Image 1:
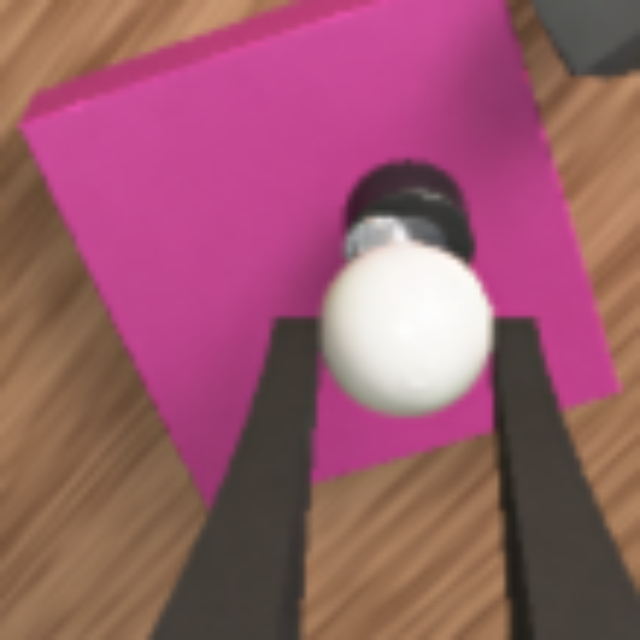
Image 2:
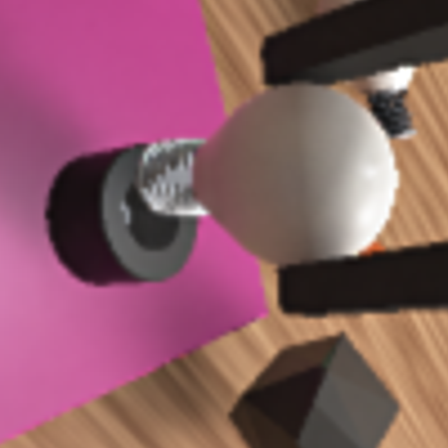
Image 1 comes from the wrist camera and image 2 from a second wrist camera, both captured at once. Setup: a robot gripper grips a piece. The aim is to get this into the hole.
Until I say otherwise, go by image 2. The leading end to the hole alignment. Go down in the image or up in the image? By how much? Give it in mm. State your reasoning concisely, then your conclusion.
Leading end at [161, 177], hole at [152, 212]
Gap along the axis ≈ 0.7 mm
Pushed straight in, it lands at [158, 177]
Its miss has a component of 33.3 px up in the image
Scale that way ≈ 6.29 px/mm
Offset = 33.3 / 6.29 = 5.3 mm
So: down, 5.3 mm
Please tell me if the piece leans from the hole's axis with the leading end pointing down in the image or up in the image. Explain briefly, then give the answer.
Leading end at [161, 177]
30 mm back along its center line: [316, 176]
If it were straight, that would be at [316, 153]
The difference has a component of 23.0 px down in the image
At about 7.14 px/mm, that's 23.0 / 7.14 = 3.2 mm
Its back end leans asin(3.2 / 30) = 6° that way, so its leading end points up in the image
So: up
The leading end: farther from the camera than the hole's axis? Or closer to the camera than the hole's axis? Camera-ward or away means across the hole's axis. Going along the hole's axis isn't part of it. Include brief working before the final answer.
Image 2: leading end at [161, 177], hole at [152, 212]
Image 1: leading end at [377, 247], hole at [410, 250]
Let g be the gap along the axis, d the offset away from image 2's camera, and s the offset downward in image 2
s ≈ -5.3 mm
In image 2 it looks 2.1 mm out along the axis: 0.72 g + 0.69 d + 0.02 s = 2.1
In image 1 it looks -1.4 mm out along the axis: 0.48 g - 0.88 d - 0.07 s = -1.4
Solving: g = 0.7 mm, d = 2.4 mm
So: farther
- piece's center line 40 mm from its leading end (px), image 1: [419, 374]
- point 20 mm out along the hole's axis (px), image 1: [418, 310]
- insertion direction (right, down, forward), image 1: [-0.06, -0.48, 0.88]
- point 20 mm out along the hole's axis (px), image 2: [251, 199]
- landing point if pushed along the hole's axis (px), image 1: [377, 245]
